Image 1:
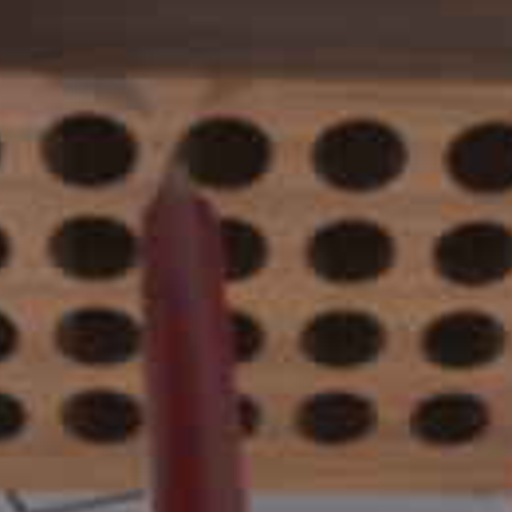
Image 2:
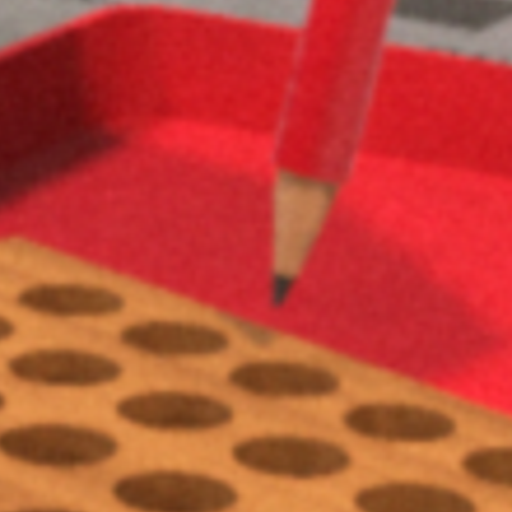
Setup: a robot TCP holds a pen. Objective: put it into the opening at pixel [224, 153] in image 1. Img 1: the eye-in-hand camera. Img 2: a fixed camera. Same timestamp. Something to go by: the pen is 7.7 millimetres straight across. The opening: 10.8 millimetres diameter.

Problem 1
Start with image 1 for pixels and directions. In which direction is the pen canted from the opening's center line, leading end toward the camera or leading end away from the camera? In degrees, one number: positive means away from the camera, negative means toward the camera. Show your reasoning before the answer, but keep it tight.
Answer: If it were straight, the pen would be seen about 41° from end-on
It's seen about 30° from end-on
Its tail end leans 41 - 30 = 11° toward the camera, so its leading end points away from the camera
Answer: 11
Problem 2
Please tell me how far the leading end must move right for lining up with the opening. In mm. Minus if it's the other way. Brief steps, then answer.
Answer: Leading end at (174, 154), opening at (224, 153)
Gap along the axis ≈ 5.1 mm
Pushed straight in, it lands at (176, 123)
Its miss has a component of 50.0 px left
Scale that way ≈ 9.33 px/mm
Offset = 50.0 / 9.33 = 5.4 mm
Answer: 5.4
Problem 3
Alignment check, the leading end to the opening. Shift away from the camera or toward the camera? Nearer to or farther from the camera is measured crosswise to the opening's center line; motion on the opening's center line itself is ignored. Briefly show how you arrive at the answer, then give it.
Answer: Image 1: leading end at (174, 154), opening at (224, 153)
Image 2: leading end at (276, 306), opening at (284, 379)
Let g be the gap along the axis, d the offset away from image 1's camera, and s the offset to the right in image 1
s ≈ -5.4 mm
In image 1 it looks 0.2 mm out along the axis: 0.65 g + 0.76 d + 0.02 s = 0.2
In image 2 it looks 7.0 mm out along the axis: 0.94 g - 0.24 d - 0.22 s = 7.0
Solving: g = 5.2 mm, d = -4.0 mm
Answer: away
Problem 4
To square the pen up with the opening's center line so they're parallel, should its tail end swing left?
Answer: yes
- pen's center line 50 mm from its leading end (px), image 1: (196, 480)
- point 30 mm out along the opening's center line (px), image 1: (220, 363)
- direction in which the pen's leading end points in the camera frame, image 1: [-0.12, -0.47, 0.87]
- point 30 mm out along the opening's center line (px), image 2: (302, 69)
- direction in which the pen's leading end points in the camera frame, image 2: [-0.27, 0.91, 0.30]
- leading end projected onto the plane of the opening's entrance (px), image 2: (273, 356)
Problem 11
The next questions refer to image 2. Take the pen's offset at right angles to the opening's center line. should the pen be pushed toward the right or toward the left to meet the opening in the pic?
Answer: toward the right
